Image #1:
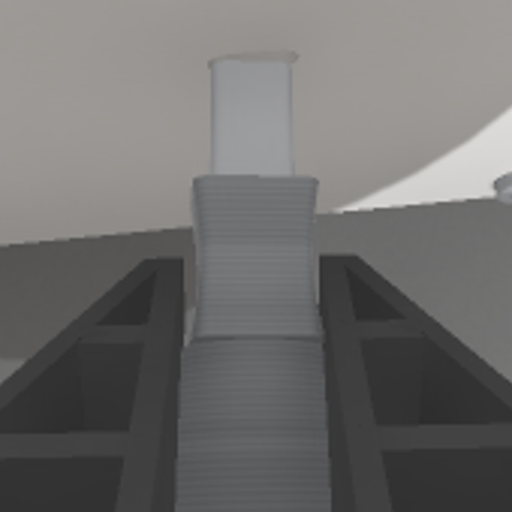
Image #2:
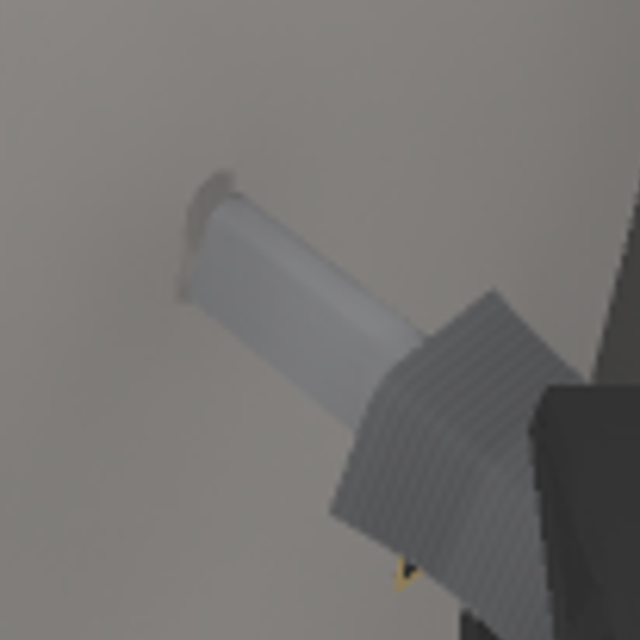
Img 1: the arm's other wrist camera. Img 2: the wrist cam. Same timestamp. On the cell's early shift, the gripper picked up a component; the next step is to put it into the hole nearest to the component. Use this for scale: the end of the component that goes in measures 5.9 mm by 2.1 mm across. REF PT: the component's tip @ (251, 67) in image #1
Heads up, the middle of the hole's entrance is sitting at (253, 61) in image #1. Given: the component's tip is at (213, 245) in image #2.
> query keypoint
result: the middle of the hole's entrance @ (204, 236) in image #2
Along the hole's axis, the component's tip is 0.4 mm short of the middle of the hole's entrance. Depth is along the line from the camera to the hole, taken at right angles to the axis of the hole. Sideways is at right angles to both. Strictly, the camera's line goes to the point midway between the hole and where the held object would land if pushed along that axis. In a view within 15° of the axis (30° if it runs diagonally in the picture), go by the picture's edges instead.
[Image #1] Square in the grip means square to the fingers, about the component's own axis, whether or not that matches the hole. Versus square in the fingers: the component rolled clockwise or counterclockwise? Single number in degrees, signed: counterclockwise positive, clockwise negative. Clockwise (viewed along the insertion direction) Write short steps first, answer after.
Across its tip, its midline runs from (211, 66) to (291, 68)
Square in the fingers, that would run from (211, 67) to (291, 66)
So it's rolled about 5° clockwise
Answer: -5

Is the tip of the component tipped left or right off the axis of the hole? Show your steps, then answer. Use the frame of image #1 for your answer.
Tip at (251, 67)
20 mm back along its center line: (254, 347)
If it were straight, that would be at (285, 345)
The difference has a component of 31.1 px left
At about 15.36 px/mm, that's 31.1 / 15.36 = 2.0 mm
Its rear end leans asin(2.0 / 20) = 6° that way, so its tip points right
Answer: right

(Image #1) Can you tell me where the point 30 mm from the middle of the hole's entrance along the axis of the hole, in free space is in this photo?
(307, 502)

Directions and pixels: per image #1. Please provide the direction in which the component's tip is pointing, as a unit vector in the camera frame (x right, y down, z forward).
[-0.02, -0.89, 0.46]

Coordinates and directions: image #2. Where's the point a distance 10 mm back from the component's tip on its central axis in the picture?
(420, 408)

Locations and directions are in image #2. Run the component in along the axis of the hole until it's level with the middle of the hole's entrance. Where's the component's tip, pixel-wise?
(205, 239)

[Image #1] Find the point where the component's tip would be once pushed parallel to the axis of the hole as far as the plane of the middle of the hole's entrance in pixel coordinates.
(250, 61)
